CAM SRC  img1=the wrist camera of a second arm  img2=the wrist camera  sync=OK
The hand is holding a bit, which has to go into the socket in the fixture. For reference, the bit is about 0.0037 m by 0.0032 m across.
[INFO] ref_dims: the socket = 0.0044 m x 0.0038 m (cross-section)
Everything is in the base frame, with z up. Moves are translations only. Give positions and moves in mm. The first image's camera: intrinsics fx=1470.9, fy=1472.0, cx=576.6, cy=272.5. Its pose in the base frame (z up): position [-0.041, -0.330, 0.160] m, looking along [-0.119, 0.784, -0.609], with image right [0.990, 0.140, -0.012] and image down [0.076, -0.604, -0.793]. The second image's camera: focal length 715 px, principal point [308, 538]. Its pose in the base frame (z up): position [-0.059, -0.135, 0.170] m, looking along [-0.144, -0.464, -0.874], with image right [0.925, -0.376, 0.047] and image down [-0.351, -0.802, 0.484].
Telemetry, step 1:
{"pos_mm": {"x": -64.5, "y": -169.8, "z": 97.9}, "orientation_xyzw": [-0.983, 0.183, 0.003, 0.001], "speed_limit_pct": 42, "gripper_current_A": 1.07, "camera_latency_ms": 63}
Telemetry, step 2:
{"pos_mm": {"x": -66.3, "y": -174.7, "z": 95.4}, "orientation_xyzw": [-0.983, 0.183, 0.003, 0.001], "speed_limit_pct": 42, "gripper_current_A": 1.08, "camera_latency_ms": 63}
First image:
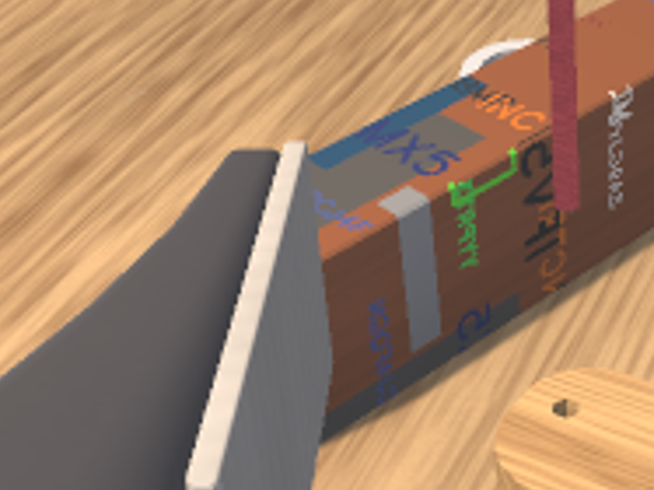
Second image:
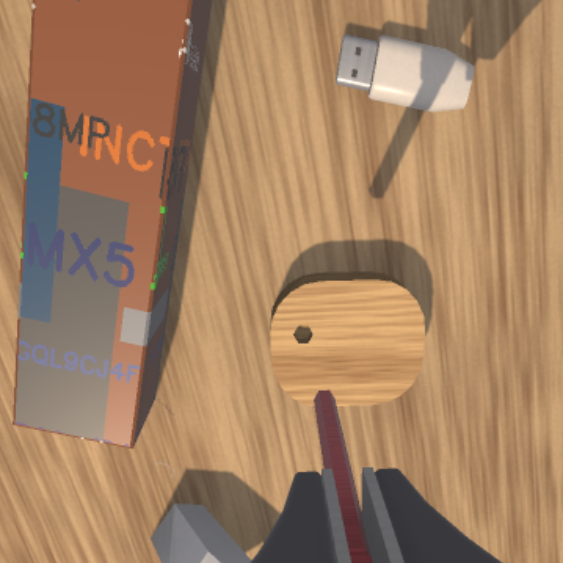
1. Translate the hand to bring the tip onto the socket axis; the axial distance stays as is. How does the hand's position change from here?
{"x": -1.1, "y": 2.7, "z": 0.0}
